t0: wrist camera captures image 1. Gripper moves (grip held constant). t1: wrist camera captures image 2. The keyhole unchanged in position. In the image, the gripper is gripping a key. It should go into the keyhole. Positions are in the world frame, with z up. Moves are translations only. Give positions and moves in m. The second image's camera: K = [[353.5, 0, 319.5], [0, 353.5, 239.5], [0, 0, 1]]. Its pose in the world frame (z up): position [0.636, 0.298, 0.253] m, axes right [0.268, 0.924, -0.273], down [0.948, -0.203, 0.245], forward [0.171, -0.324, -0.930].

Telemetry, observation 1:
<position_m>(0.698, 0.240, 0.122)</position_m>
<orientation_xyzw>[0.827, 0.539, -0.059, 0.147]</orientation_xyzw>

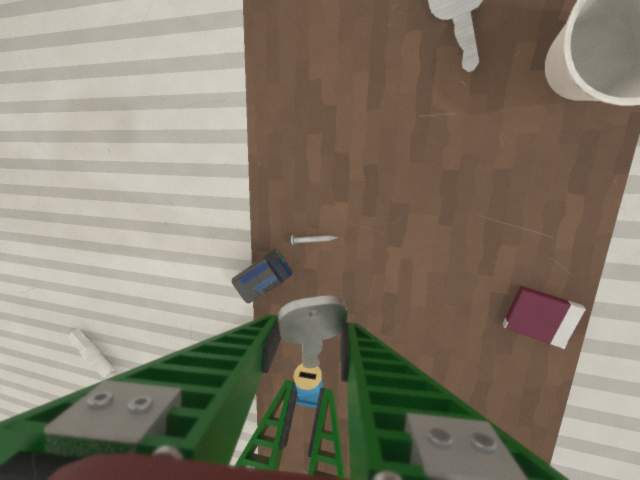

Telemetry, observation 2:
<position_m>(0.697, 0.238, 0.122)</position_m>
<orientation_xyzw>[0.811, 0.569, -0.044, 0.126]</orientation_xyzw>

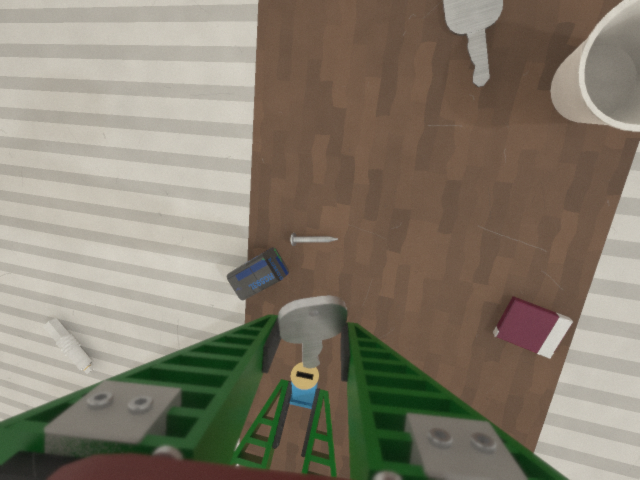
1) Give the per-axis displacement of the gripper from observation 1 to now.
(-0.001, -0.002, 0.000)
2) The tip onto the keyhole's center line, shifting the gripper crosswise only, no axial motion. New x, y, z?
(0.695, 0.235, 0.121)
